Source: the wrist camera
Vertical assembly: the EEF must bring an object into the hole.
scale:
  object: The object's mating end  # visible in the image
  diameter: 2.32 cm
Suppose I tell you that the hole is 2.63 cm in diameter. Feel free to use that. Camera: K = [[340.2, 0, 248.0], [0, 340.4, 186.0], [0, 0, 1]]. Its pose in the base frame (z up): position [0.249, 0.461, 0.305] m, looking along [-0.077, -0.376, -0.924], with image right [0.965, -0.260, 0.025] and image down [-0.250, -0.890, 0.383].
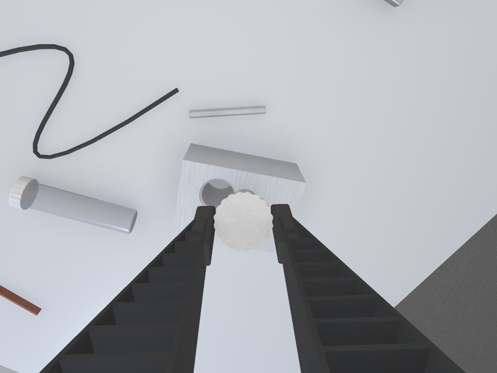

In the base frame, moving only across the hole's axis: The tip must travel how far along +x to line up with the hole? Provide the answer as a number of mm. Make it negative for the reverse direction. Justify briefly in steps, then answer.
Move right ≈ -21.3 mm, along [0.95, -0.32, 0.00]
Move farther from the camera ≈ -2.0 mm, along [-0.32, -0.95, 0.00]
x: -21.3 × 0.95 + -2.0 × -0.32 = -19.6 mm
Answer: -19.6

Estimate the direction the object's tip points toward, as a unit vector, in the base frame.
[-0.08, -0.34, -0.94]

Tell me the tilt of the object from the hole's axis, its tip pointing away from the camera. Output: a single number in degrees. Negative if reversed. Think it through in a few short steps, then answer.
If it were straight, the object would be seen about 25° from end-on
It's seen about 5° from end-on
Its back end leans 25 - 5 = 20° closer to the camera, so its tip points farther from the camera
Answer: 20

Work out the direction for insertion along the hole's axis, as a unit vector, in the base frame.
[0.00, 0.00, -1.00]

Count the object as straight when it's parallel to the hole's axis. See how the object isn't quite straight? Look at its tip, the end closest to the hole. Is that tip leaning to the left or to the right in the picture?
Right

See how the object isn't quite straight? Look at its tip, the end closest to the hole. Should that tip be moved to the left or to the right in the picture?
Left

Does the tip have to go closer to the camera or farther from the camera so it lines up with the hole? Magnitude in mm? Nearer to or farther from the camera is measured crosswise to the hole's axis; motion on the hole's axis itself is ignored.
2.0 mm closer

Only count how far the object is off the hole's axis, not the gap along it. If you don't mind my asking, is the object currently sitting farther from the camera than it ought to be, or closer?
farther
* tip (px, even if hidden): (244, 203)
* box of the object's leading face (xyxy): [231, 190, 257, 217]
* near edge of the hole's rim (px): (218, 180)
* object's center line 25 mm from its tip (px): (244, 206)
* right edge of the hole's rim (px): (234, 196)
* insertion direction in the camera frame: [-0.03, -0.38, 0.92]
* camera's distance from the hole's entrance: 27.4 cm
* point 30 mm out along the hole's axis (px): (215, 212)
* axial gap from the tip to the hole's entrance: 8.1 mm
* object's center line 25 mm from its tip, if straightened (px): (245, 218)
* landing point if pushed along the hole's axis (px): (244, 199)
